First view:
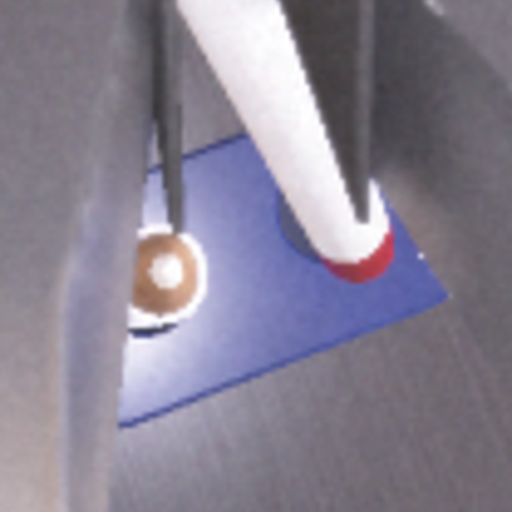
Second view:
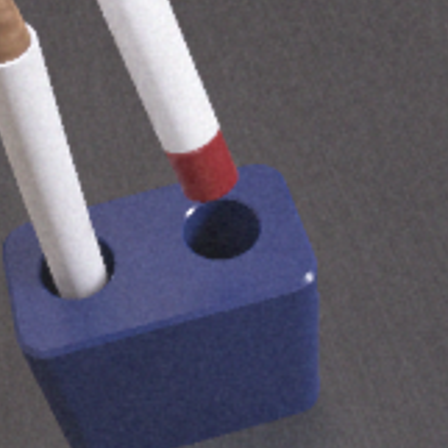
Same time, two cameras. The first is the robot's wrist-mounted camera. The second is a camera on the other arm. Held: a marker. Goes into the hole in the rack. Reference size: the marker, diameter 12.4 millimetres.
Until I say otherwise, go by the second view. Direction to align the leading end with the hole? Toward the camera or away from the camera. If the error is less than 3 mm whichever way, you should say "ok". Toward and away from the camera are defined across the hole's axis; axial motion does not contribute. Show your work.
Leading end at [212, 187], hole at [221, 227]
Gap along the axis ≈ 23.6 mm
Pushed straight in, it lands at [221, 251]
Its miss has a component of 24.2 px toward the camera
Scale that way ≈ 3.4 px/mm
Offset = 24.2 / 3.4 = 7.1 mm
=> away
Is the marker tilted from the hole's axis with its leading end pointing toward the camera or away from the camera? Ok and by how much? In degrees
17° toward
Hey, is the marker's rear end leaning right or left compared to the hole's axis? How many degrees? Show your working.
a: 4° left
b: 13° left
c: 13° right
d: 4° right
Leading end at [212, 187]
30 mm back along its center line: [162, 70]
If it were straight, that would be at [198, 87]
The difference has a component of 34.5 px left
At about 5.12 px/mm, that's 34.5 / 5.12 = 6.7 mm
Its rear end leans asin(6.7 / 30) = 13° that way, so its leading end points right
=> b
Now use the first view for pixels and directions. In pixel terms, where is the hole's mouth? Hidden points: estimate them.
[327, 209]
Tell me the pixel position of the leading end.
[357, 245]
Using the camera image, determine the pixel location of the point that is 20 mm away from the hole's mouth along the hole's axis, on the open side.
[346, 202]
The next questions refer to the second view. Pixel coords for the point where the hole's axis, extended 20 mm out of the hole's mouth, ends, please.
[213, 172]
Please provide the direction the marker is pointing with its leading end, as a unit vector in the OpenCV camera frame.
[0.28, 0.74, 0.61]
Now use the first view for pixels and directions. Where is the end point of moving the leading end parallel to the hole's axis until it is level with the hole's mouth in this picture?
[334, 250]
